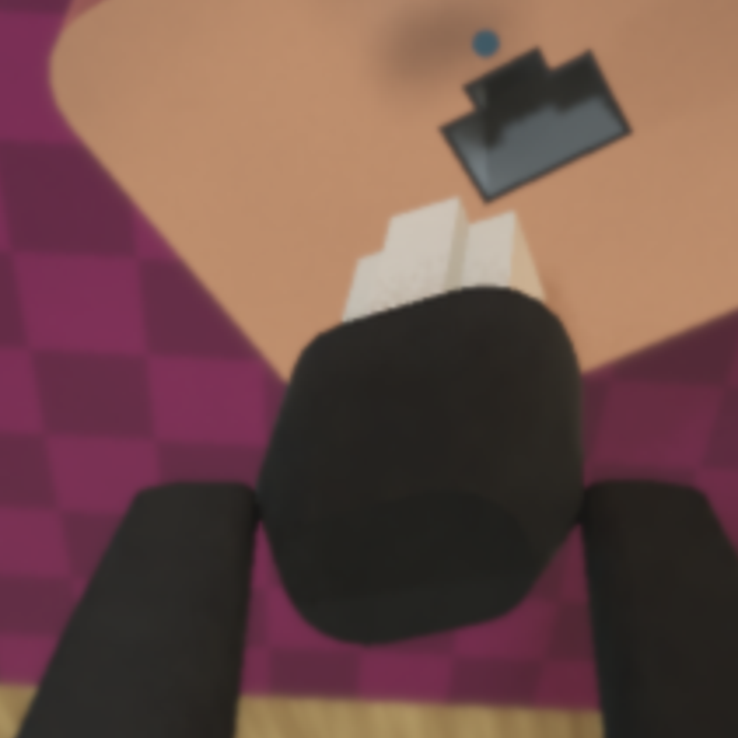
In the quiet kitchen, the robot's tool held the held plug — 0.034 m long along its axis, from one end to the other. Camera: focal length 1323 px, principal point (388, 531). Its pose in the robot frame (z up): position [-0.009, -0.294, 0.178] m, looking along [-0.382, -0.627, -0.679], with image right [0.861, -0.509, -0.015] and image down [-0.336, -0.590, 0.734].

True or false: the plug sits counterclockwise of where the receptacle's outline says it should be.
False.
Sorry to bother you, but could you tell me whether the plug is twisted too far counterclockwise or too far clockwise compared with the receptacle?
Clockwise
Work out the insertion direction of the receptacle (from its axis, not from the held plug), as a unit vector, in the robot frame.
[0.00, 0.00, -1.00]
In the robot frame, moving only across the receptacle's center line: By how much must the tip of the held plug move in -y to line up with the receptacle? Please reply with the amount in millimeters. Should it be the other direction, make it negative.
2
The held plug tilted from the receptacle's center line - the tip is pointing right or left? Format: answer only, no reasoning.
Right
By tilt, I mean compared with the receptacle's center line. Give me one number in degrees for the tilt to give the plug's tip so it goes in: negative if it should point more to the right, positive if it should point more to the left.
+4°
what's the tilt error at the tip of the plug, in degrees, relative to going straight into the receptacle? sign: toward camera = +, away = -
-10°
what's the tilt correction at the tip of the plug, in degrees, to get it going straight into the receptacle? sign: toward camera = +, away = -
+10°
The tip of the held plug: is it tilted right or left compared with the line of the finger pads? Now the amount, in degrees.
Right, 5°
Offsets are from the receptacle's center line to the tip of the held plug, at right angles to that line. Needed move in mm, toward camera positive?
1 mm
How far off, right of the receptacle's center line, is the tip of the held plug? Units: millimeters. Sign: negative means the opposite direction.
-7
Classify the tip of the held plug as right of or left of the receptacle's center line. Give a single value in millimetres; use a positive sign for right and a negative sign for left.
-7
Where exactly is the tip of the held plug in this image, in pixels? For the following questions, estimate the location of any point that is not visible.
(451, 274)
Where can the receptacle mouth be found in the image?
(535, 130)
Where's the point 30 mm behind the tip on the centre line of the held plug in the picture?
(411, 530)
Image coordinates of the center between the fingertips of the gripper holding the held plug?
(418, 504)
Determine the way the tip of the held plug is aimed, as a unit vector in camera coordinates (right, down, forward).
[0.11, -0.61, 0.78]
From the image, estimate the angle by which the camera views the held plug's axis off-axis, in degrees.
27°
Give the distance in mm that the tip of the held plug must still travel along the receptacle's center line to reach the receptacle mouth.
16 mm
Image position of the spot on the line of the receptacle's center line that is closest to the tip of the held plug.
(549, 253)
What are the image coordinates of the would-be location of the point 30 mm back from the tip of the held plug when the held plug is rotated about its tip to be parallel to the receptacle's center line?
(461, 596)
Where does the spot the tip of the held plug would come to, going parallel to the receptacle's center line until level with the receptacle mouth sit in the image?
(448, 151)
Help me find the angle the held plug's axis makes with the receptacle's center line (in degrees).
11°
